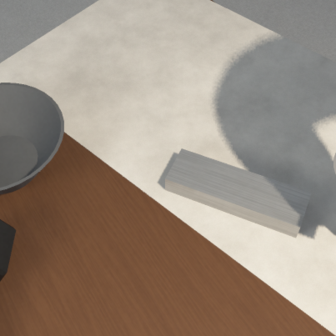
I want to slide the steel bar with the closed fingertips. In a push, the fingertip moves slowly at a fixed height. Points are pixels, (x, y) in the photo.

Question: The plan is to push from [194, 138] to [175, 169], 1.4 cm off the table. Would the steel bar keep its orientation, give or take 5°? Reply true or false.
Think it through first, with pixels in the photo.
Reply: In the photo, it goes mostly down.
The center of mass is at [236, 191].
The push's line passes left of the center of mass.
Pushing down, left of the center of mass, turns it counterclockwise.
Answer: false
